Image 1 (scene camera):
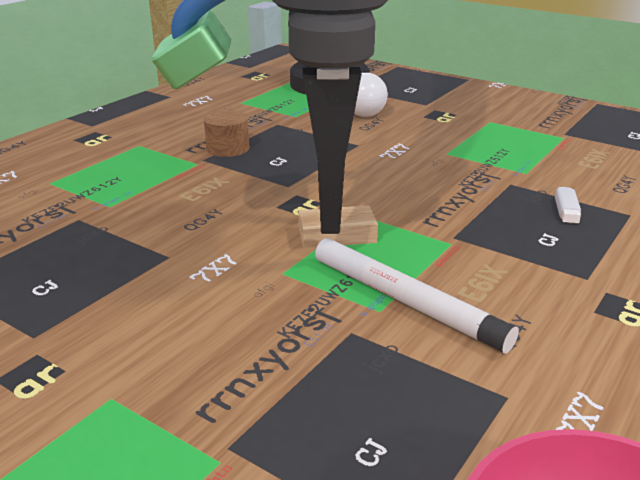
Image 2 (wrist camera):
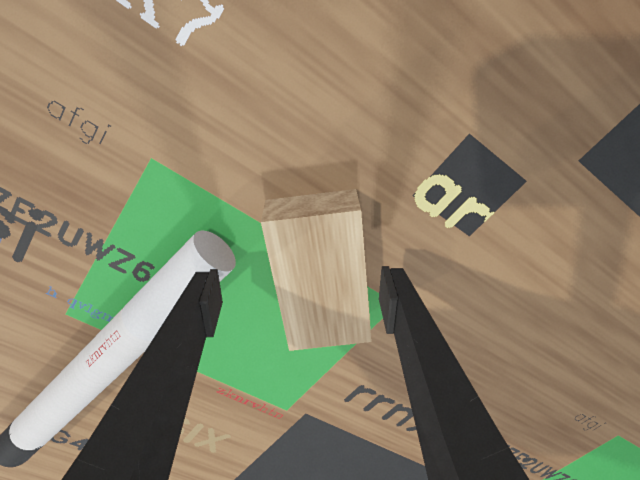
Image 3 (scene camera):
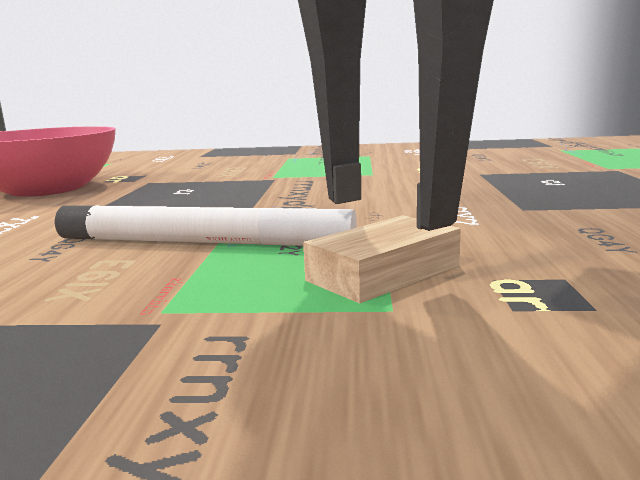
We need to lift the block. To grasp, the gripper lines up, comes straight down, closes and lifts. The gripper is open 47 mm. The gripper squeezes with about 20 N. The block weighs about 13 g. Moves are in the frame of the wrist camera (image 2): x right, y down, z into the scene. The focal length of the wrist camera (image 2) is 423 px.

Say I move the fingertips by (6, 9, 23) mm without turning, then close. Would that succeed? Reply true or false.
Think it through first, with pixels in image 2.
Open fingertips: (253, 303) and (388, 301)
Their height above the table: 6 mm
Way in: clear.
The fingers overlap it by 9 mm from their tips.
Width at the pads: 29 mm
Once gripped, the pads press on it about 5° from head-on.
Weight: about 13 g
Center of mass: (320, 274), 13 mm horizontally from the middle of where it's gripped
The pads can hold that.
Answer: true
